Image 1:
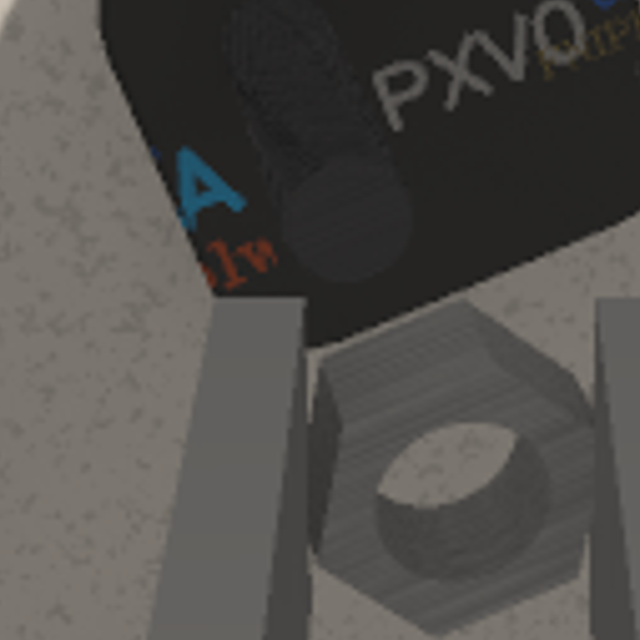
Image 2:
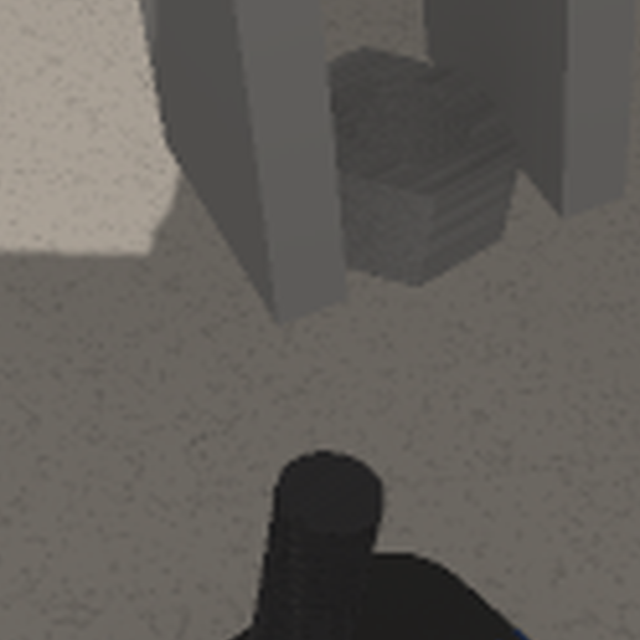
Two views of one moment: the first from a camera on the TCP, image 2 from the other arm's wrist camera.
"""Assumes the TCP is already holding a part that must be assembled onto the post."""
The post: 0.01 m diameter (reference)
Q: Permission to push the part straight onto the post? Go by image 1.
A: Yes. It's lined up and straight, so push it straight on.

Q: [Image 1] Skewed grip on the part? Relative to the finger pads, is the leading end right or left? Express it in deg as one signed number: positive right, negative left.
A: -12

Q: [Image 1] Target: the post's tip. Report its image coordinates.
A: [350, 224]

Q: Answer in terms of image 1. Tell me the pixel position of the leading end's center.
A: [434, 430]

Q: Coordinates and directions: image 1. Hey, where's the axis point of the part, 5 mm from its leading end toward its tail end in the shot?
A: [451, 472]

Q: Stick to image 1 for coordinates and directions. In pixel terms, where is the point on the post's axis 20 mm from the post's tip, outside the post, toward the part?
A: [400, 350]

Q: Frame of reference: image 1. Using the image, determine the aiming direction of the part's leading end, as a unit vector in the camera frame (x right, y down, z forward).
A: [-0.20, -0.34, 0.92]

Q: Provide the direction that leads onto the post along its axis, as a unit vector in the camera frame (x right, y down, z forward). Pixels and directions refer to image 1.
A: [-0.20, -0.33, 0.92]

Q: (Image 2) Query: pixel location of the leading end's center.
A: [382, 208]

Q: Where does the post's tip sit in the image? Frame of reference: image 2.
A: [331, 489]

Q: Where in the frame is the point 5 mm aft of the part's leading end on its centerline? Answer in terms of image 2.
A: [392, 156]

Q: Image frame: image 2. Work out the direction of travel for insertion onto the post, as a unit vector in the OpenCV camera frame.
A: [0.03, 0.68, 0.73]

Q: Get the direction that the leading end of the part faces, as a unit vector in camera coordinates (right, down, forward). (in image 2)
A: [0.02, 0.68, 0.73]

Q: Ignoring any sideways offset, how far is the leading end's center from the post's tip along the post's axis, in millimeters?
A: 31.2 mm

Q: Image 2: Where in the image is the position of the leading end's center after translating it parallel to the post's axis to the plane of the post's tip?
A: [330, 487]

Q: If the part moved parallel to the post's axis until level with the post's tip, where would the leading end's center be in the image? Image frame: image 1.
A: [350, 221]
